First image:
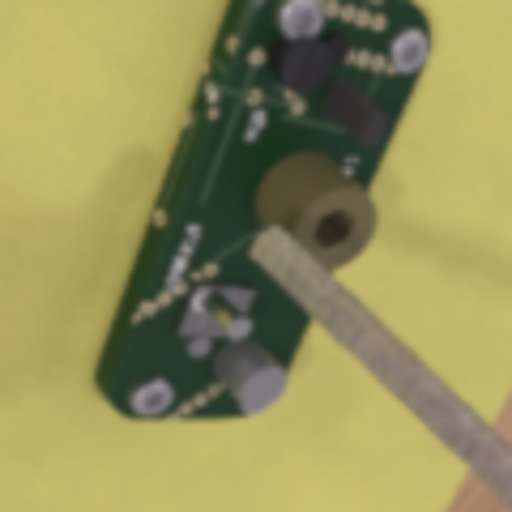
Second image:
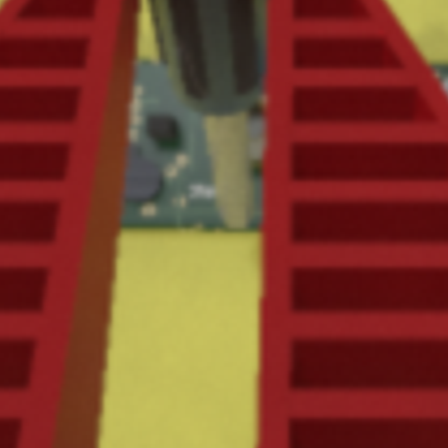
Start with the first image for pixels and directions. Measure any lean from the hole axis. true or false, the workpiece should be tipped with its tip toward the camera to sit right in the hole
false

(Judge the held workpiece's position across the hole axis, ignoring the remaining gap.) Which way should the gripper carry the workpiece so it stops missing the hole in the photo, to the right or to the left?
It should carry it to the right.

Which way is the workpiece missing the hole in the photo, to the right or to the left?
It's missing it to the left.

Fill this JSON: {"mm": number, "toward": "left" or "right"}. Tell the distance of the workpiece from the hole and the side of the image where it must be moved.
{"mm": 7.3, "toward": "right"}

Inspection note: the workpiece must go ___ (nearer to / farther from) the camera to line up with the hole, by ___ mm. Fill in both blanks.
Farther from, 13.8 mm

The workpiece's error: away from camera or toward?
Toward the camera.

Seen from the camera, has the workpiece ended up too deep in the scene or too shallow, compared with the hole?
Too shallow
